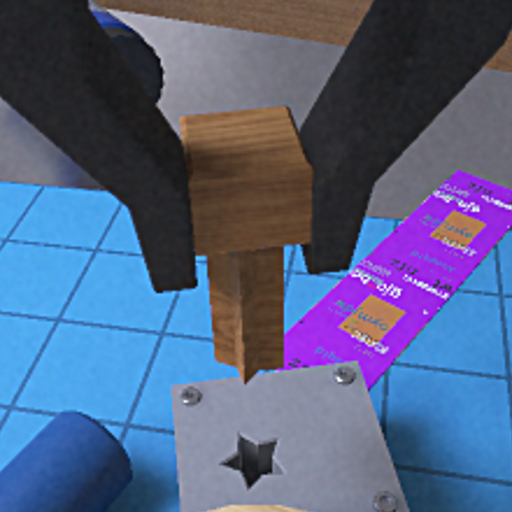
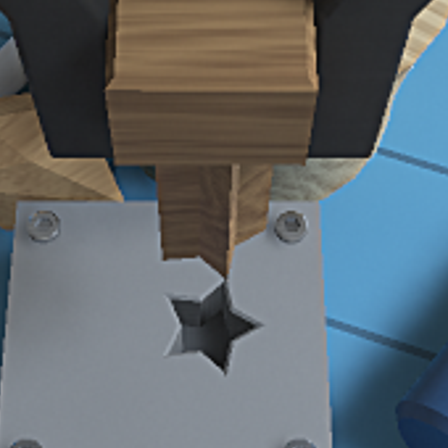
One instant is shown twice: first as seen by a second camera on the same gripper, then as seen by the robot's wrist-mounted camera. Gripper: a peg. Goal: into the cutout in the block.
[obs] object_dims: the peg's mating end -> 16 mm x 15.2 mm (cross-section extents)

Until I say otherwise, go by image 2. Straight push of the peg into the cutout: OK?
Yes. It's lined up and straight, so slide it straight in.
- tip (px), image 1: (250, 356)
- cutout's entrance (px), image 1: (254, 459)
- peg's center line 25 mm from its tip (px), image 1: (247, 277)
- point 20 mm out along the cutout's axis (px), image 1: (253, 413)
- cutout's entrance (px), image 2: (208, 324)
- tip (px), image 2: (209, 229)
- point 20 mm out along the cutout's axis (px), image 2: (208, 283)
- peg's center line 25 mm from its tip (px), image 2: (209, 150)
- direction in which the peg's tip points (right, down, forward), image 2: [0.00, 0.52, 0.86]
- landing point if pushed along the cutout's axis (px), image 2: (208, 324)
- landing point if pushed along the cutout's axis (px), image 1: (254, 459)
